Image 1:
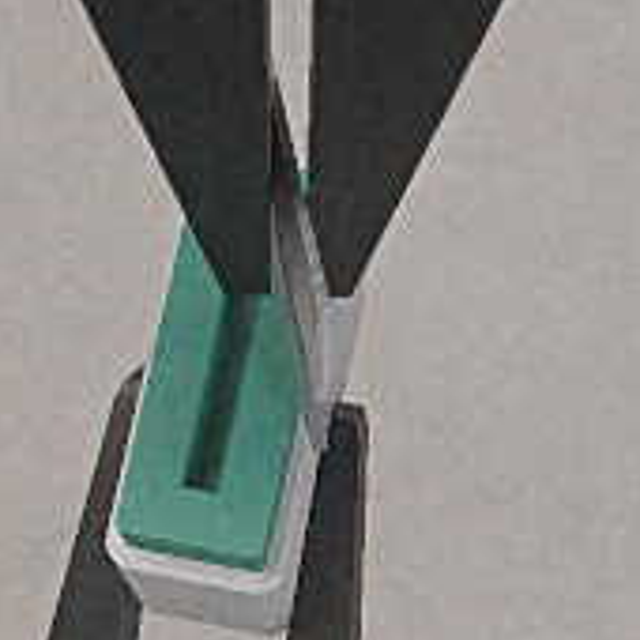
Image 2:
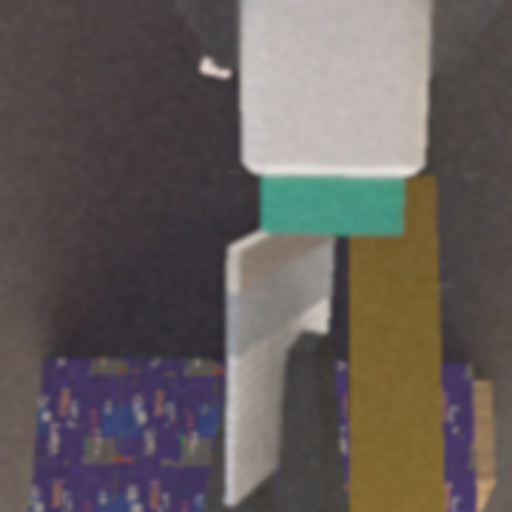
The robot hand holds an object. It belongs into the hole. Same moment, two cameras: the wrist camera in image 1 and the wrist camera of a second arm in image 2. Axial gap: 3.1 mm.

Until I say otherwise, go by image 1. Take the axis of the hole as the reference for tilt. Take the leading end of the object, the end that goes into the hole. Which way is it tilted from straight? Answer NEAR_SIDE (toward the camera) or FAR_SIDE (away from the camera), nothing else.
NEAR_SIDE
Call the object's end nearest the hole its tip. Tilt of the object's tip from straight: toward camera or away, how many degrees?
Toward, 1.8°
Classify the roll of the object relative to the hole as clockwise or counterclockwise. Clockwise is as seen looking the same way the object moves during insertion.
Counterclockwise
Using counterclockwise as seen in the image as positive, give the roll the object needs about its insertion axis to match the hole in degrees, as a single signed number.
-24.5
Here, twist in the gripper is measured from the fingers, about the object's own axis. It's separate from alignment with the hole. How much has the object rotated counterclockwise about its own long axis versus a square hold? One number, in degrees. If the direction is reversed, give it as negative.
12.8
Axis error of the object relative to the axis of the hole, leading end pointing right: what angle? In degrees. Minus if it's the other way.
-2.6
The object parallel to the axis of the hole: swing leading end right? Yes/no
Yes
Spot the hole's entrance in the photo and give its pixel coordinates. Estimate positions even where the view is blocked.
(230, 351)
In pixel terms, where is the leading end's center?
(290, 323)
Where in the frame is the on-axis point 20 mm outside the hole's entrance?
(205, 241)
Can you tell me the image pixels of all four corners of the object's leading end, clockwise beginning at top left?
(254, 199), (269, 196), (327, 449), (312, 452)
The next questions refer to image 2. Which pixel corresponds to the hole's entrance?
(332, 195)
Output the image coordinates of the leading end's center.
(285, 222)
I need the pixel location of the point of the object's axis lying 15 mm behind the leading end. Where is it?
(280, 371)
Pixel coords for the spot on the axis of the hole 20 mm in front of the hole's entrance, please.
(329, 400)
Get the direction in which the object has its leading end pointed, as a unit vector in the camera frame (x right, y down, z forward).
[0.04, -0.91, -0.41]
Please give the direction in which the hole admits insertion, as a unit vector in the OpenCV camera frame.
[0.01, -0.93, -0.36]
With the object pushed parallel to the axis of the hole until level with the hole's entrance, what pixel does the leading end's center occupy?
(285, 190)
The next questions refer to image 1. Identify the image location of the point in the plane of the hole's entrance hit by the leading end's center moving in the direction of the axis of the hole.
(292, 338)
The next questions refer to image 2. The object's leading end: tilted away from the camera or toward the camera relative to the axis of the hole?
Toward
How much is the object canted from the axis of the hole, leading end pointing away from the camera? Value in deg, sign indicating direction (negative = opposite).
-2.7
